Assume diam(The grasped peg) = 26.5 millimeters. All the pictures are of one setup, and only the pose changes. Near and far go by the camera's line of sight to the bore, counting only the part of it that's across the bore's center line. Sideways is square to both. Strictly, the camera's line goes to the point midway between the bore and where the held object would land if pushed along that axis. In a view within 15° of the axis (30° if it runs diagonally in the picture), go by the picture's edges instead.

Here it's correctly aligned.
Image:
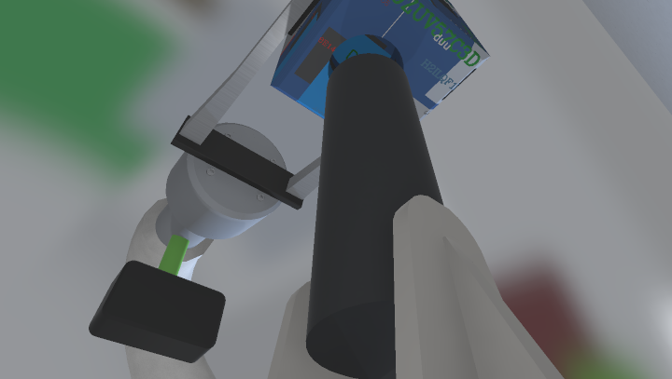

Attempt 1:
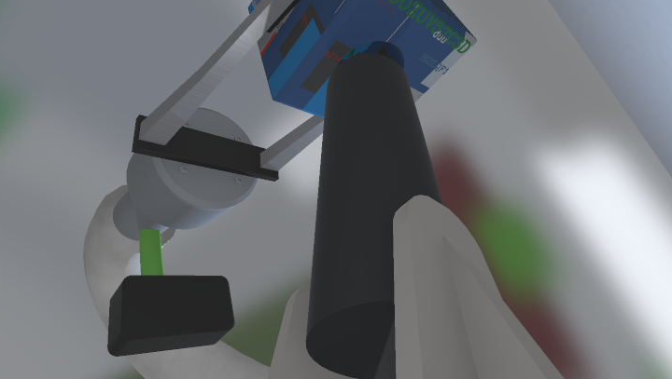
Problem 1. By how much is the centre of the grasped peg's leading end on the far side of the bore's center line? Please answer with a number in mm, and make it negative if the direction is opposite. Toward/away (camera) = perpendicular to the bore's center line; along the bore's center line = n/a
-6.7
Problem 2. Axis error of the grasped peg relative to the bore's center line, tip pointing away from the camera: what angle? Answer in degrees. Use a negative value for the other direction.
20
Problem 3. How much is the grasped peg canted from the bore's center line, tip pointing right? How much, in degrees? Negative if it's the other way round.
10
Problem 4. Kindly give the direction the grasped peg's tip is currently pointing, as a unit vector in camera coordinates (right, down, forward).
[0.00, -0.62, 0.78]
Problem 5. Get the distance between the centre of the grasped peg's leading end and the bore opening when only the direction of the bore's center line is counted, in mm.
14.0
